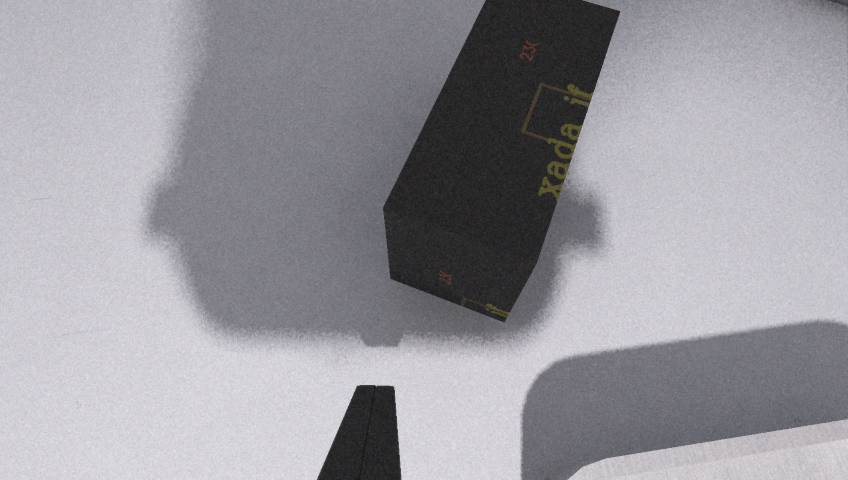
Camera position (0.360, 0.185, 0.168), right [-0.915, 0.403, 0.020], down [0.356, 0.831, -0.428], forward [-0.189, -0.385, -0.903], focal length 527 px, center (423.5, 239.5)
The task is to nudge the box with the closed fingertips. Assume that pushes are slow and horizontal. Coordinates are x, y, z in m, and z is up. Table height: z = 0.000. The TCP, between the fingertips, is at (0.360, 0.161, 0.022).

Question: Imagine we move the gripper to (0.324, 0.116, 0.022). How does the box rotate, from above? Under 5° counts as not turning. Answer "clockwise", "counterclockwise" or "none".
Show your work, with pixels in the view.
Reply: The push goes from (376, 397) to (430, 214).
In the view, it goes mostly up.
The center of mass is at (500, 150). Projected to the push's height, it's at (499, 155).
The push's line passes left of the center of mass.
Pushing up, left of the center of mass, turns it clockwise.
Answer: clockwise

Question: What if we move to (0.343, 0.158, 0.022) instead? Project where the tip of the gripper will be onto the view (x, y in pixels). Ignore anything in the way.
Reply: (429, 361)

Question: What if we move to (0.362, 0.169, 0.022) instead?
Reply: (379, 430)

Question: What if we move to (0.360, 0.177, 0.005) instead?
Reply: (400, 460)
